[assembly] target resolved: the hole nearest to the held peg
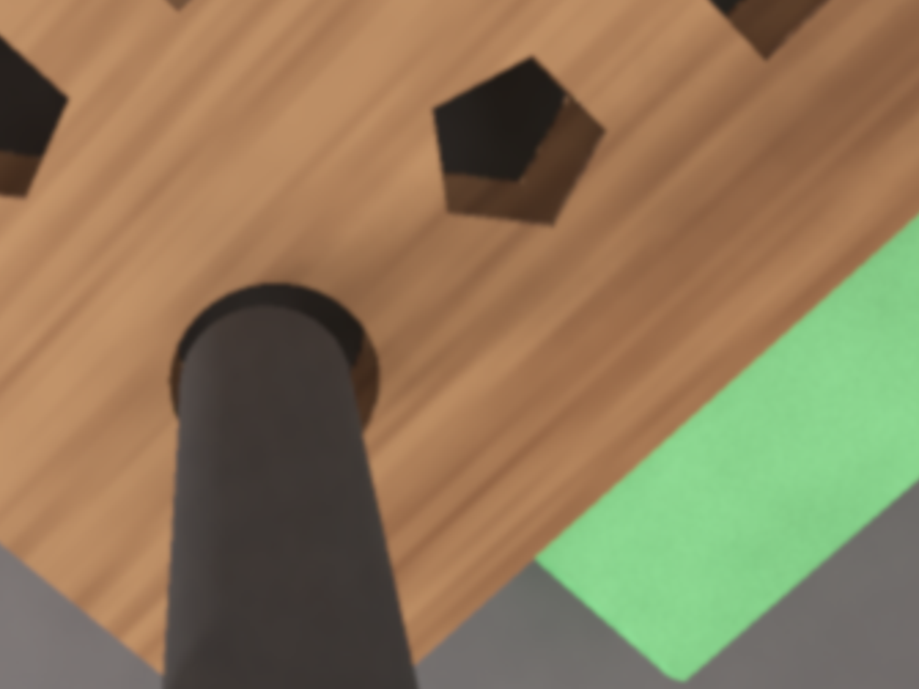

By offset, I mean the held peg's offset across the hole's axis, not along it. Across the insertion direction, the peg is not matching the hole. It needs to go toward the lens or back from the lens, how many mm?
Back from the lens, 1 mm.
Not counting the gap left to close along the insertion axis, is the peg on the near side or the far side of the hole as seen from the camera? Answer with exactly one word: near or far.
near
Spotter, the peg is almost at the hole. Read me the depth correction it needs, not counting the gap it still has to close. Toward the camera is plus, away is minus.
-1 mm
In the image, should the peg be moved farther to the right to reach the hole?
Yes
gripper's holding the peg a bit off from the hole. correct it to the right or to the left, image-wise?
to the right
